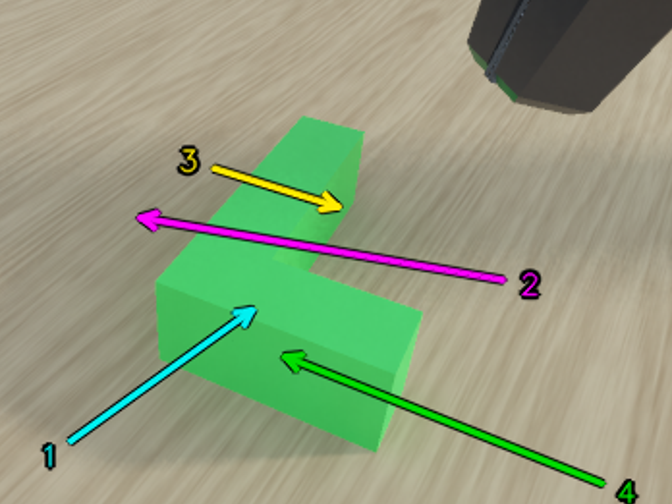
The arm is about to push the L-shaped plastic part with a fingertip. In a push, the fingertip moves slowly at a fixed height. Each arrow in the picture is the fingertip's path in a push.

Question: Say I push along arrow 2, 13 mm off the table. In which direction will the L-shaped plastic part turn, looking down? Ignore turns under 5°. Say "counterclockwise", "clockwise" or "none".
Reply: counterclockwise
